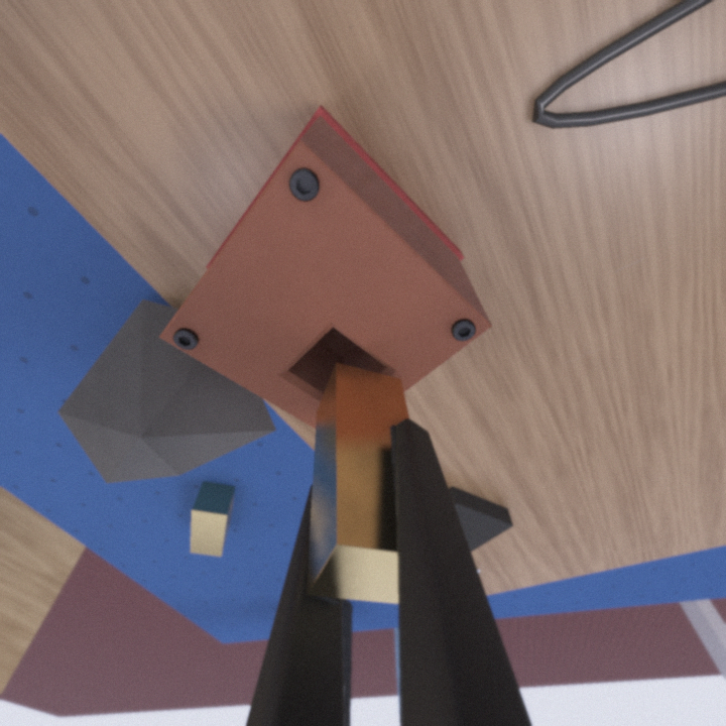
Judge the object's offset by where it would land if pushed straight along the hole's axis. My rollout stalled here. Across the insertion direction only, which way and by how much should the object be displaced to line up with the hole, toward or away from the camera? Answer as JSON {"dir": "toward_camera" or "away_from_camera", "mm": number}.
{"dir": "toward_camera", "mm": 5.9}
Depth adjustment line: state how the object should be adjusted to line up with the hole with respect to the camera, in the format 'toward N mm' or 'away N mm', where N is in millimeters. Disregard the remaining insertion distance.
toward 5.9 mm
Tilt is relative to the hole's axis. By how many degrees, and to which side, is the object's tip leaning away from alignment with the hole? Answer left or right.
3.2 degrees, left
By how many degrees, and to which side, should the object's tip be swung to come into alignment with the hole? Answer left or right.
3.2 degrees, right
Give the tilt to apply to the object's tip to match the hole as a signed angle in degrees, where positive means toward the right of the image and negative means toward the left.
+3.2°
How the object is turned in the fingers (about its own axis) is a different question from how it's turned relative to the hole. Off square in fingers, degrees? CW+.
-22.7°
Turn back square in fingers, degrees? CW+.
+22.7°
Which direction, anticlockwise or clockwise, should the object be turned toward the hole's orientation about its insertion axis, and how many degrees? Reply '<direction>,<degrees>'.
clockwise,22.7
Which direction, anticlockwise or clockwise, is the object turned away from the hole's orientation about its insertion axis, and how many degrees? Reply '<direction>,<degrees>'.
anticlockwise,22.7
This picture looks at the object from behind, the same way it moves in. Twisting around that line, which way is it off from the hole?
Counterclockwise.
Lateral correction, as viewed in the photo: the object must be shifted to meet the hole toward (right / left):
Left
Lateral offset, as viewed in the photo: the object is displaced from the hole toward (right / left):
Right
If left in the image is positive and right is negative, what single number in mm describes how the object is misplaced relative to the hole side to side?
-6.2 mm
